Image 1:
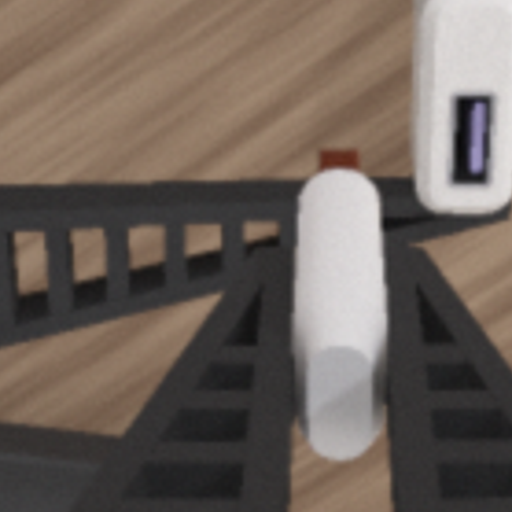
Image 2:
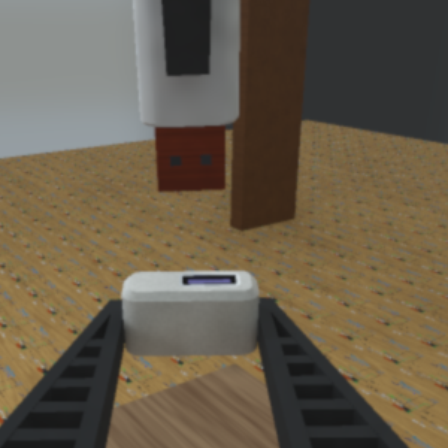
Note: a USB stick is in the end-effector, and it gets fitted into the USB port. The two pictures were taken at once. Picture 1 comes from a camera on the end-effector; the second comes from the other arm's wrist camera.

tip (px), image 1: (339, 198)
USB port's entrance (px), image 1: (471, 140)
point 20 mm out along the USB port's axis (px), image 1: (488, 201)
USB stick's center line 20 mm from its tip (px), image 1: (339, 274)
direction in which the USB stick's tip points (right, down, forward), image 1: [0.02, -0.40, 0.92]
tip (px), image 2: (191, 187)
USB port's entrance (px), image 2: (209, 279)
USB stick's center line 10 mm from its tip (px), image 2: (189, 132)
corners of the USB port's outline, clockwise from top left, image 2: (182, 275), (235, 274), (237, 284), (182, 285)
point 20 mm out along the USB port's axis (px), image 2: (209, 196)
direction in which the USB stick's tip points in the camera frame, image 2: [0.04, 0.88, 0.48]
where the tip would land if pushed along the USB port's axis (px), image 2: (192, 320)
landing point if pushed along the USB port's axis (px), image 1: (335, 111)

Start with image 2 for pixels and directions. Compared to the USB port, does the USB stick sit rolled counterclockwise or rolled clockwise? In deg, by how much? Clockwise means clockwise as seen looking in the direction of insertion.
counterclockwise, 1 deg

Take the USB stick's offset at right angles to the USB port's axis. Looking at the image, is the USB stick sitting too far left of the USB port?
Yes

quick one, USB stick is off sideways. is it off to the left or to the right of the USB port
to the left

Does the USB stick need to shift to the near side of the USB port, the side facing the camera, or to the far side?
far
